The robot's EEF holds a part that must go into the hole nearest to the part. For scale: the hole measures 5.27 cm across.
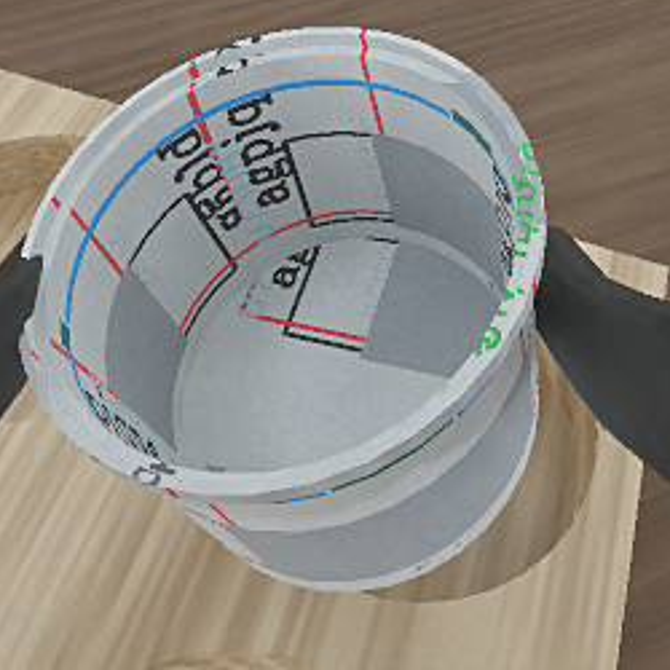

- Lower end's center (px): (350, 390)
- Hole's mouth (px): (404, 396)
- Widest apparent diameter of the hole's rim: 388 px
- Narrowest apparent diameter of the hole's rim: 352 px
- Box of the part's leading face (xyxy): [177, 236, 537, 590]
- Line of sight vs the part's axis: 29.8 degrees
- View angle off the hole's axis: 27.3 degrees
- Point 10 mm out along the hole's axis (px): (409, 360)
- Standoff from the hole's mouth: 18 mm
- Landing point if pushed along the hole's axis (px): (346, 456)
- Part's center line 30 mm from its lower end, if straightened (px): (359, 248)
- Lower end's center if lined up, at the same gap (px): (414, 327)
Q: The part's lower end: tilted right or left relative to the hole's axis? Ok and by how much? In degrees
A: Right, 15.0 degrees
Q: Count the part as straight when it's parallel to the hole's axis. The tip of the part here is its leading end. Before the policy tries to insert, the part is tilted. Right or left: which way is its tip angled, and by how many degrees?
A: Right, 15.0 degrees
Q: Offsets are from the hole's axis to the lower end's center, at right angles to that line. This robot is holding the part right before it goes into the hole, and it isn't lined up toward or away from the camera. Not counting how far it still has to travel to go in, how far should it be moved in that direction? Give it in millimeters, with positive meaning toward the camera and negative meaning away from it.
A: -10 mm
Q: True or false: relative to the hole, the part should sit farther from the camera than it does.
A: True
